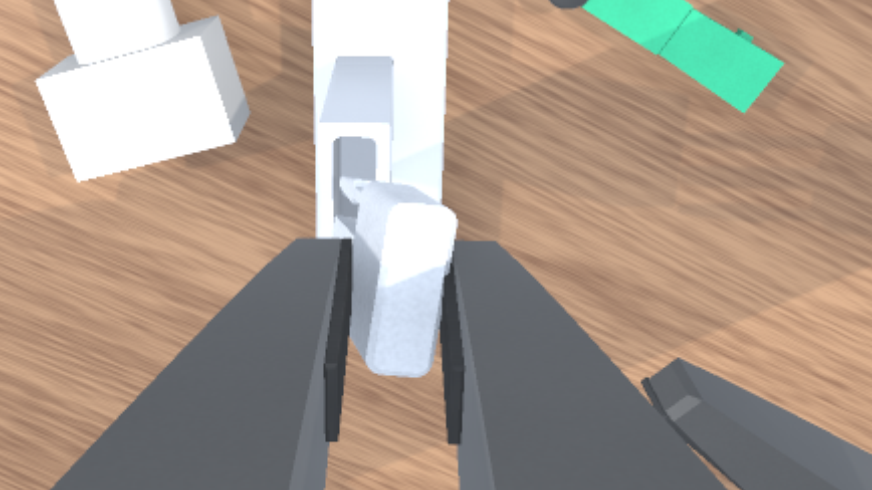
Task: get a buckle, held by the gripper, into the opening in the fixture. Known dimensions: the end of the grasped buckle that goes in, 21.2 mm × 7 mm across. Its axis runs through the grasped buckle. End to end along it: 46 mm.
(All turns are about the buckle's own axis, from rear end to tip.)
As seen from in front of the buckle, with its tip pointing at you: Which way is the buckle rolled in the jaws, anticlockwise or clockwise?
anticlockwise
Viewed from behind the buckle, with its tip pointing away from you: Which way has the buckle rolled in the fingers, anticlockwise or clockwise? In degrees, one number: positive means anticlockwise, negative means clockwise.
-8
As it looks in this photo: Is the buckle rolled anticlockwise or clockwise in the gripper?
clockwise
